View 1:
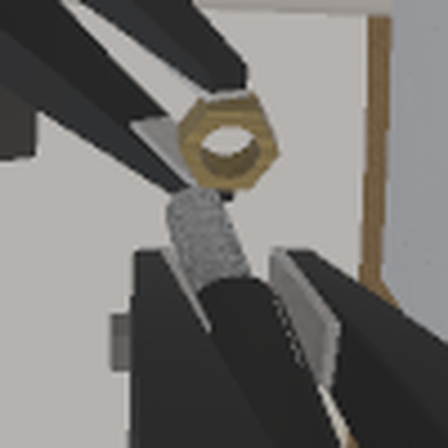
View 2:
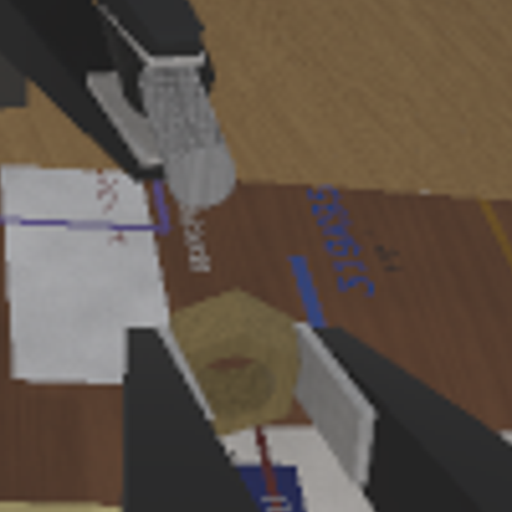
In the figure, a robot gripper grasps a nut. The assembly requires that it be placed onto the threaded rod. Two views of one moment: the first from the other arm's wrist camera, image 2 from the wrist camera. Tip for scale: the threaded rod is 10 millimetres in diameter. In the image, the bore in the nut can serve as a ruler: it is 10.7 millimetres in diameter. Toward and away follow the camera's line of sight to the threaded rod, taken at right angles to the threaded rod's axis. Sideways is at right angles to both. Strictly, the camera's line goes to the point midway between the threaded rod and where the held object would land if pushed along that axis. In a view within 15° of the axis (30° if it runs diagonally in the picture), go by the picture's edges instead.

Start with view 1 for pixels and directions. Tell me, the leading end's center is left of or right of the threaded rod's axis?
right
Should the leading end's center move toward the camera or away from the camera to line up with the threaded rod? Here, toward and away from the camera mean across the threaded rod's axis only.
toward
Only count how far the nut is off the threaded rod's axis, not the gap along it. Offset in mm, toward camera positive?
-5.0 mm
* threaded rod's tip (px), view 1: (194,211)
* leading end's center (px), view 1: (229,152)
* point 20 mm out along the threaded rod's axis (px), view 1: (174,157)
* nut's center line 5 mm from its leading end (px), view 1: (227,138)
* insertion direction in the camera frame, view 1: [0.00, 0.48, -0.88]
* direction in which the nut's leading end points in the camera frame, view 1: [-0.11, 0.54, -0.83]
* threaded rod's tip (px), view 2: (202,180)
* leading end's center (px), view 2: (227,341)
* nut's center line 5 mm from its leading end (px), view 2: (230,368)
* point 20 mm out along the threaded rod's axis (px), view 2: (229,259)
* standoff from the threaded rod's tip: 22.9 mm
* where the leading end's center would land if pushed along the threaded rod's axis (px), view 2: (198,244)
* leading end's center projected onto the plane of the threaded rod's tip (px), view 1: (257,214)
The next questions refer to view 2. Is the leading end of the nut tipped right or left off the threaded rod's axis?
right
